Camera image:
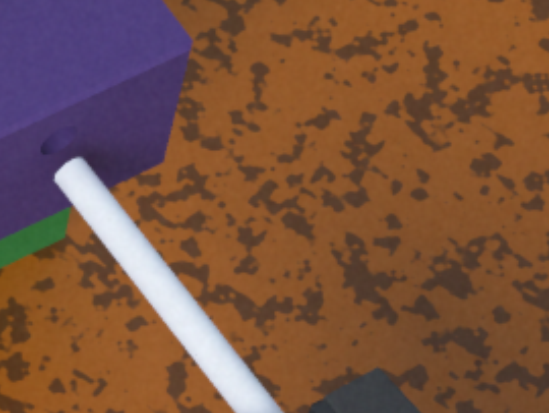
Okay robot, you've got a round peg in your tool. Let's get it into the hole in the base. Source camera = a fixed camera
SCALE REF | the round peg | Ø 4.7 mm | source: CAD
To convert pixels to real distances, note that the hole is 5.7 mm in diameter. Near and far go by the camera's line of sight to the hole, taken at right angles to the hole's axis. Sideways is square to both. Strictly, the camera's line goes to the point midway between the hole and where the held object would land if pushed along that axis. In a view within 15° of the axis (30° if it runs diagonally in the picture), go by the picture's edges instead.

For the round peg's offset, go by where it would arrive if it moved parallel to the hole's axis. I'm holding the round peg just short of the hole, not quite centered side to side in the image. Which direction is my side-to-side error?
Leftward.

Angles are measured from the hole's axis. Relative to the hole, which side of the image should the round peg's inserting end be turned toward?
Right

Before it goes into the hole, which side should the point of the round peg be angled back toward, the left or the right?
It should be angled back toward the right.

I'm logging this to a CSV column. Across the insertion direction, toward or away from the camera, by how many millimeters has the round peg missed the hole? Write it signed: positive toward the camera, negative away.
-2.5

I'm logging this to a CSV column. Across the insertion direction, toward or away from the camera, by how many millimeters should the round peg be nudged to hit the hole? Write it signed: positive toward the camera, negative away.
2.5

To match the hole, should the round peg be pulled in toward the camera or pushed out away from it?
Pulled in
